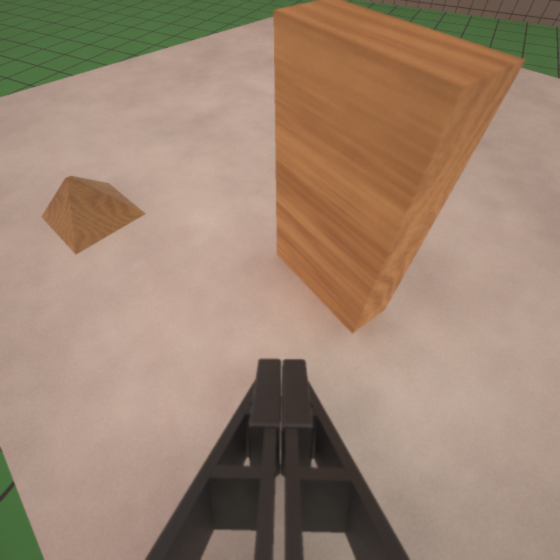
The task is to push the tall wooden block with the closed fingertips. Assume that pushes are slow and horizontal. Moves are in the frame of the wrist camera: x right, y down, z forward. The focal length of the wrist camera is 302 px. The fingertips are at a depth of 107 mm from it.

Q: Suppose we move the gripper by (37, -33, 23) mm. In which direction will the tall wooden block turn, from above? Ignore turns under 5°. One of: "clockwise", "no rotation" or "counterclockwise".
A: counterclockwise

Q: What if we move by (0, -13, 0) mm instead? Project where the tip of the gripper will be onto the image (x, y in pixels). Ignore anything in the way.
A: (281, 342)
